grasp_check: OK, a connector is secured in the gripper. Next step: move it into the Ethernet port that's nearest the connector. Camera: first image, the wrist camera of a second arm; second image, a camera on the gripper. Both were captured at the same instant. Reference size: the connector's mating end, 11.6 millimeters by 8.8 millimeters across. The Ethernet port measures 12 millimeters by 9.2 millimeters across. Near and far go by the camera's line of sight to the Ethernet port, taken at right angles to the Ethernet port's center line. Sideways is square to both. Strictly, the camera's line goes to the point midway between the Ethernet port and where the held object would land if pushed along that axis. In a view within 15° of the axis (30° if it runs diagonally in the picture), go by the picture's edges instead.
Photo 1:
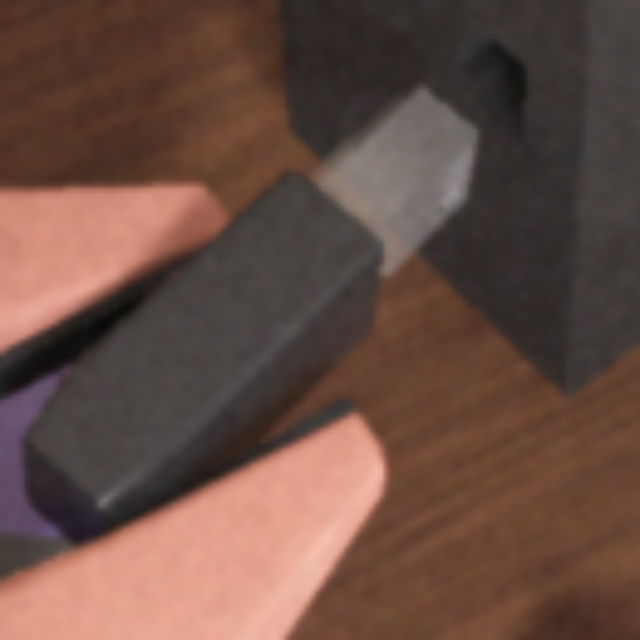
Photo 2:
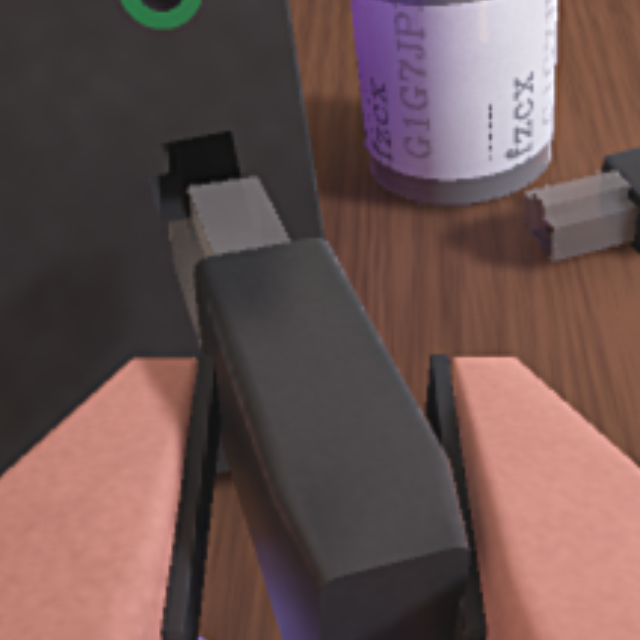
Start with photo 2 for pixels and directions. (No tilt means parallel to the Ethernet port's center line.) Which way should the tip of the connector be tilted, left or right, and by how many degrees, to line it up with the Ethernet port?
Right, 9 degrees
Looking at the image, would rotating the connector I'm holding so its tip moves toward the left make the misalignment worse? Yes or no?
Yes
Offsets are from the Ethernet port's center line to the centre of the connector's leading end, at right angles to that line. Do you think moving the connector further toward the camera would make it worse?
No
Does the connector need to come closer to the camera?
Yes.
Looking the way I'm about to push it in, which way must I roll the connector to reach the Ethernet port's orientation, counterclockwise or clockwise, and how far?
Counterclockwise, 7°.
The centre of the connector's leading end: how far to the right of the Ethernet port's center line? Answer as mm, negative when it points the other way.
1.3
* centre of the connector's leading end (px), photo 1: (446, 141)
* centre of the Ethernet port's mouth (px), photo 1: (499, 84)
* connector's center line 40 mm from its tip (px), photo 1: (128, 445)
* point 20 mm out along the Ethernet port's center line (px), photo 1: (329, 204)
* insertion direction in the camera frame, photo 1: [0.73, -0.49, 0.47]
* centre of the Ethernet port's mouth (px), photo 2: (209, 189)
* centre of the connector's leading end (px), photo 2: (227, 233)
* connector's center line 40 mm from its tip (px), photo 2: (356, 543)
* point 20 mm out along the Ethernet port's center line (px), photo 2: (222, 309)
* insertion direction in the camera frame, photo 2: [-0.15, -0.66, 0.74]
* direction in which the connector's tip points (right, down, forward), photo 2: [-0.29, -0.62, 0.73]
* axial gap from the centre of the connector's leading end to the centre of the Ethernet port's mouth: 7.5 mm
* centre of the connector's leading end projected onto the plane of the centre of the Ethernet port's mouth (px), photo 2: (222, 193)
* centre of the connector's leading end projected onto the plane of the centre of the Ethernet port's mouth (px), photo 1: (508, 97)
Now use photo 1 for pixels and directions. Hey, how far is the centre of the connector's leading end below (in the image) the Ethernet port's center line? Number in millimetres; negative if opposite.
1.4
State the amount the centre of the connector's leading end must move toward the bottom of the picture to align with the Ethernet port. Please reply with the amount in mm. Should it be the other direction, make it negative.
-1.4
